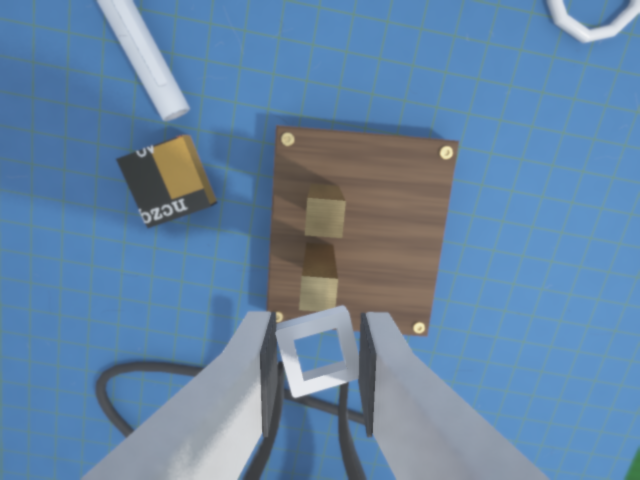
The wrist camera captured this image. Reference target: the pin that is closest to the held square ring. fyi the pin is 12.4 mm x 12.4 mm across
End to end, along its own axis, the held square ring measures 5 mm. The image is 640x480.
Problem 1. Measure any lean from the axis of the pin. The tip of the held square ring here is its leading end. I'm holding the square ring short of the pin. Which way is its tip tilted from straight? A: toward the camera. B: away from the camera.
B
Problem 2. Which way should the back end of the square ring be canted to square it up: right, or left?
It should be canted left.
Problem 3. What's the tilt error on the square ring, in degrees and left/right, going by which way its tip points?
8° left
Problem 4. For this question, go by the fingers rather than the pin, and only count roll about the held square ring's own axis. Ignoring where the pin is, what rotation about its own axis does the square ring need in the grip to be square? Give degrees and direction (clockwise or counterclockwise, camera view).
14° clockwise
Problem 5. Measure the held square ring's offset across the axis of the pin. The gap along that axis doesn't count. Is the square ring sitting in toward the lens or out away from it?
out
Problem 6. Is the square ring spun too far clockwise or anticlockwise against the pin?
anticlockwise
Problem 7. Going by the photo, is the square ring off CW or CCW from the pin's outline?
It's off 18° CCW.
